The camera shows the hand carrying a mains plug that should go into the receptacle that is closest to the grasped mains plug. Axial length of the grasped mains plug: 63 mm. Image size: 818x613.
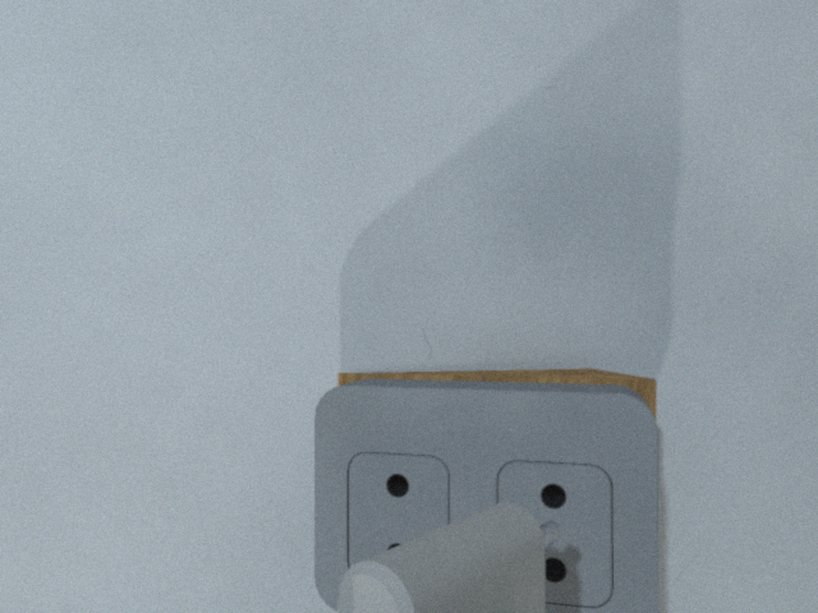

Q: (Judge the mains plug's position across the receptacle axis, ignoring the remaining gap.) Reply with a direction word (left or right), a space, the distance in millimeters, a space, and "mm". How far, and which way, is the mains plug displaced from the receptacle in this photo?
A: right 1.8 mm

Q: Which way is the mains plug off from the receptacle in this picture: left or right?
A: right

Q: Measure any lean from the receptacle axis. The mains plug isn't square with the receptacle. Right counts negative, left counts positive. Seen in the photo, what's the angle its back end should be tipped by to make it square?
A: -21°

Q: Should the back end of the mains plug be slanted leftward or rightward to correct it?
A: It should be slanted rightward.

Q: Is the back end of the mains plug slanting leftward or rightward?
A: It slants leftward.

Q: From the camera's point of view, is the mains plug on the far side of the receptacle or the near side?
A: The near side

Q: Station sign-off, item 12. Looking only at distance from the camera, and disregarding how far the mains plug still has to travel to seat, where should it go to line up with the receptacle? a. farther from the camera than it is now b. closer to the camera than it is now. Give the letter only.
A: a
